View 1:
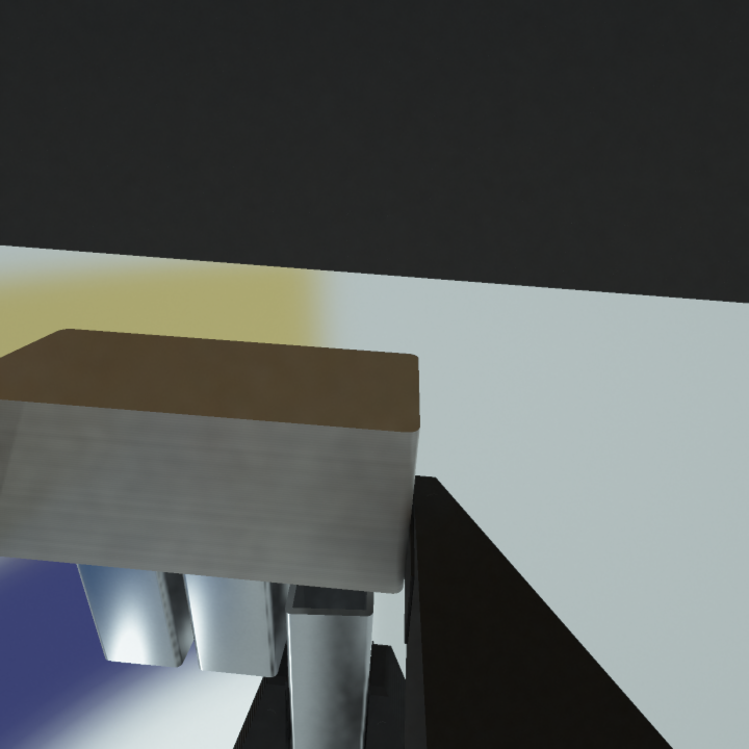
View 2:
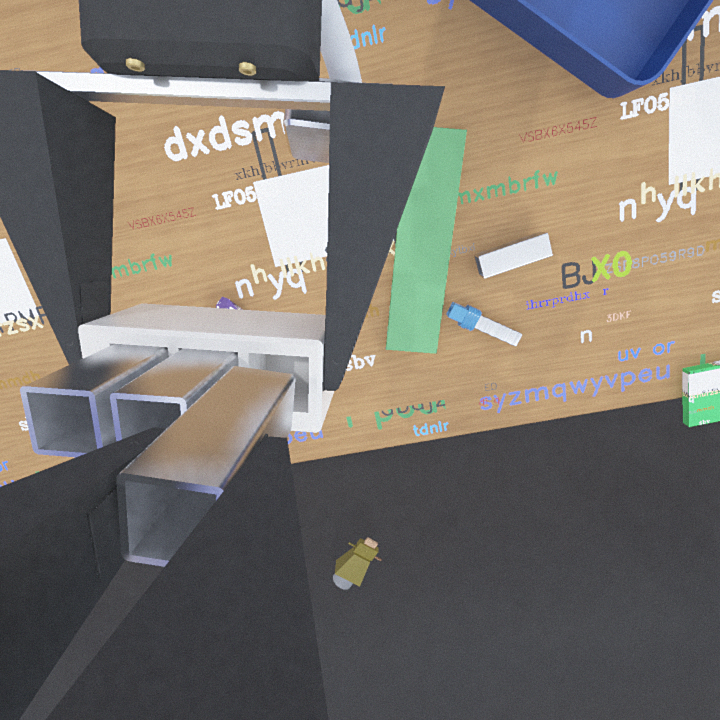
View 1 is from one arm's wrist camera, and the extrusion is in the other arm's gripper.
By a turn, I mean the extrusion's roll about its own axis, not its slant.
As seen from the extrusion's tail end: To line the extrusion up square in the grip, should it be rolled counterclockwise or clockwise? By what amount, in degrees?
4.4° counterclockwise

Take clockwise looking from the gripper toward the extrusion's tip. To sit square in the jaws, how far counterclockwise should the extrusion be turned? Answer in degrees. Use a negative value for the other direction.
+4.4

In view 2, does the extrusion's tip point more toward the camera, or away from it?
Away
